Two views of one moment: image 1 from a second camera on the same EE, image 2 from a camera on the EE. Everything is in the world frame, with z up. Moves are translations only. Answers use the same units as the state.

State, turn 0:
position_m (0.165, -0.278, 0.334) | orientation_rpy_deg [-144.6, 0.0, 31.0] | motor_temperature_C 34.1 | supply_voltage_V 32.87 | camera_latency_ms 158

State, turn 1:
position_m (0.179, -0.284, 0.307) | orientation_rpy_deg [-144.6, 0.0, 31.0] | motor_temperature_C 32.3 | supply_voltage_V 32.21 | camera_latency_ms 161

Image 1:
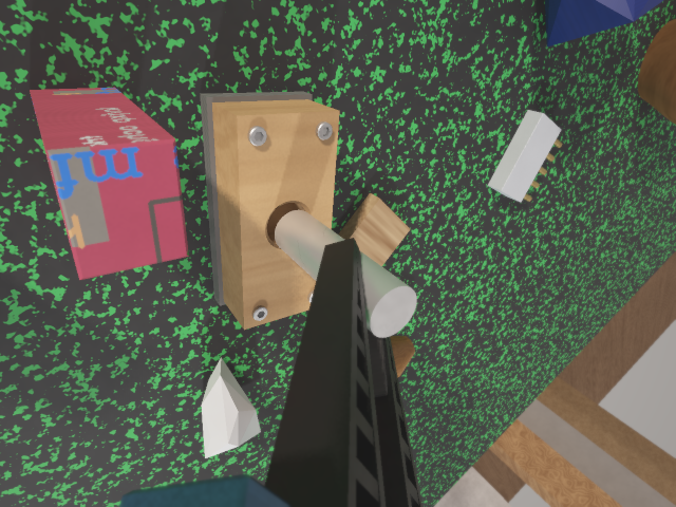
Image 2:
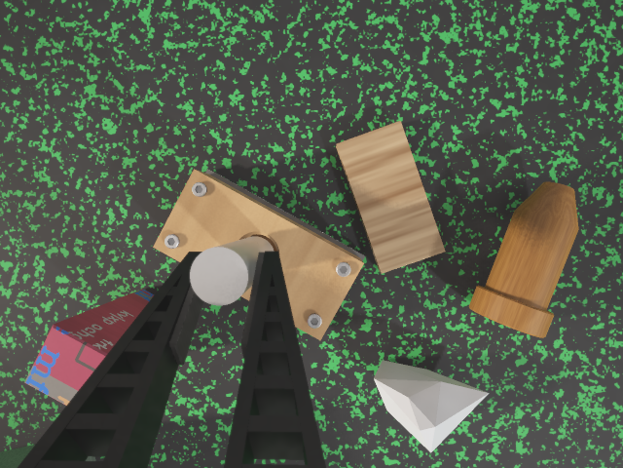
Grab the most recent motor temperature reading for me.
32.3 C

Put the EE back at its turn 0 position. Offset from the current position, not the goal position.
(-0.014, 0.006, 0.027)

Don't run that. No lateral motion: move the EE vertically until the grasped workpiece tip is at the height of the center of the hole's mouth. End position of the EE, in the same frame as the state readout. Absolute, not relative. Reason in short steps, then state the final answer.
Now at (0.179, -0.284, 0.307)
Move by (0.000, 0.000, -0.004)
x: 0.179 + 0.000 = 0.179
y: -0.284 + 0.000 = -0.284
z: 0.307 - 0.004 = 0.303
Answer: (0.179, -0.284, 0.303)

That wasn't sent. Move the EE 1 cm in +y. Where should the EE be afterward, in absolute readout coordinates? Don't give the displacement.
(0.179, -0.274, 0.307)
